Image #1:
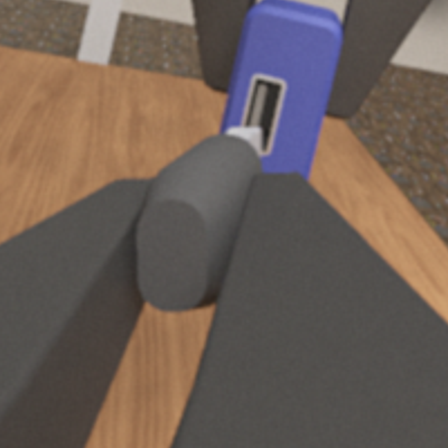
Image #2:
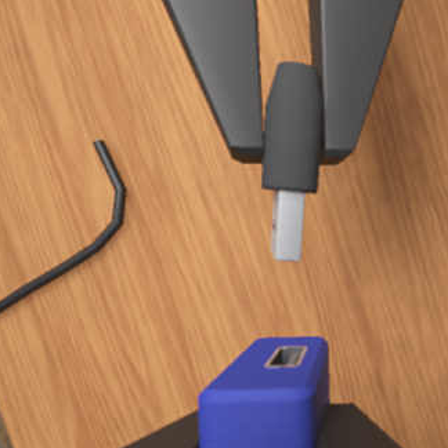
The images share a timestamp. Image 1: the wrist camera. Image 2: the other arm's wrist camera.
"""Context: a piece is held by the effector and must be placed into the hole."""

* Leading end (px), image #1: (246,170)
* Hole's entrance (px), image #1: (261,114)
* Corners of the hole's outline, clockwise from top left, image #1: (255,77), (283,83), (266,152), (239,146)
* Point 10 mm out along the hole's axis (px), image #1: (254,133)
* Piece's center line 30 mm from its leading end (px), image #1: (181,244)
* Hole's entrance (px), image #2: (287,356)
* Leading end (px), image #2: (284,256)
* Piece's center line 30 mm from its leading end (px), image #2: (295,89)
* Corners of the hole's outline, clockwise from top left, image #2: (281,347), (305,347), (295,365), (267,366)
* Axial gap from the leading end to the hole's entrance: 18.3 mm
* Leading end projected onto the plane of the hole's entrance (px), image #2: (287,352)
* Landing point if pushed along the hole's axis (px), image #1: (260,130)
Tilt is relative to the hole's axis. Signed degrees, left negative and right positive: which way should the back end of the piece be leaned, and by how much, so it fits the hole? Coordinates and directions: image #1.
+7°
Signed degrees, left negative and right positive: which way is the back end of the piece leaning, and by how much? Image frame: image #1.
-7°
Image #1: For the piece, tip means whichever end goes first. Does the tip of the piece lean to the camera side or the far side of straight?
It leans to the far side, by 5°.
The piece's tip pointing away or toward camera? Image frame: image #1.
away
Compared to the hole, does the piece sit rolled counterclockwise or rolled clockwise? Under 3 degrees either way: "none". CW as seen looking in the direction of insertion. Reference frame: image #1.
Counterclockwise
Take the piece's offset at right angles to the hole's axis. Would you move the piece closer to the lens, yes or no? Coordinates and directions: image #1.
Yes
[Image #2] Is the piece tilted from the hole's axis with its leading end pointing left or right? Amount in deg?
Left, 5 degrees
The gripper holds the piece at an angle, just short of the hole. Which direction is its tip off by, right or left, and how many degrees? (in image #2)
Left, 5 degrees
